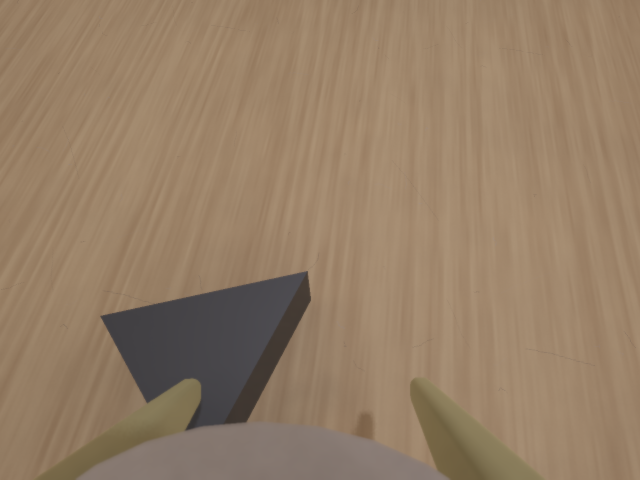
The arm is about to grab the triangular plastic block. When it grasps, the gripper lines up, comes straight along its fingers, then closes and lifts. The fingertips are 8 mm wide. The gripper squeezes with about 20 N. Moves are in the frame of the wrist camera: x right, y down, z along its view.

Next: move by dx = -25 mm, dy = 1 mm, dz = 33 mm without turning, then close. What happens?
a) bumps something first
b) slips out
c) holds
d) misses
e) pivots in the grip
a

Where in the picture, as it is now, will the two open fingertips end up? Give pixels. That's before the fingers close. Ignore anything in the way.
(162, 358) and (324, 357)

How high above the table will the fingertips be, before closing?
22 mm
